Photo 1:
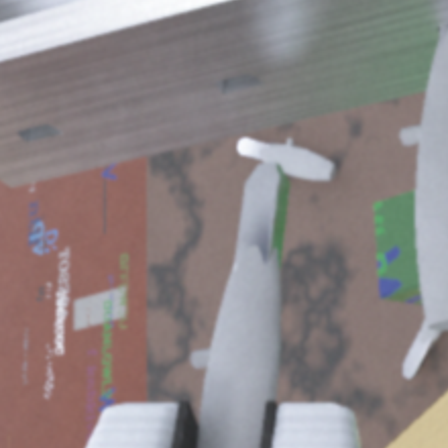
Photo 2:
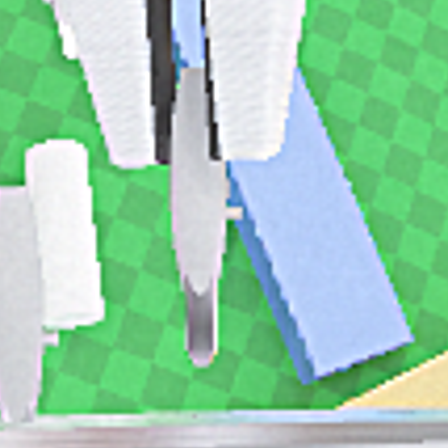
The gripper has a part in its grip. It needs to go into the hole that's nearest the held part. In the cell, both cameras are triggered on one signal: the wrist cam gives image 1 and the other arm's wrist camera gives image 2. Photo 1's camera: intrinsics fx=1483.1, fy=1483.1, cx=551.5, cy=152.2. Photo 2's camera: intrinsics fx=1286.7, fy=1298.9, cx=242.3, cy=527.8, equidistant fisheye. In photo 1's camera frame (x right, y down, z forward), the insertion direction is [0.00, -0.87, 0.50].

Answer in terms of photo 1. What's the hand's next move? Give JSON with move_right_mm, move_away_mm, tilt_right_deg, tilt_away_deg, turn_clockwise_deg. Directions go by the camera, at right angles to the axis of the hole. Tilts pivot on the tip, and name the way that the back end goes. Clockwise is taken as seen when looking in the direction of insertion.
{"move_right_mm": -3.7, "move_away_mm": -4.2, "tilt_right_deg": 1, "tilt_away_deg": 1, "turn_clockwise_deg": 0}
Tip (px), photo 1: (268, 164)
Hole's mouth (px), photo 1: (238, 83)
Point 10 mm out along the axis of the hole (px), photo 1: (226, 175)
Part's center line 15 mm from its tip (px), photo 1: (250, 307)
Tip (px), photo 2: (201, 365)
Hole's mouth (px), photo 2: (207, 416)
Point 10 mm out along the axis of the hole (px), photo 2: (206, 335)
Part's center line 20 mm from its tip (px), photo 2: (198, 208)
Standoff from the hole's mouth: 6 mm
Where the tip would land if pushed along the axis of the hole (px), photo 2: (202, 413)
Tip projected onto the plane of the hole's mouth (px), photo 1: (274, 110)
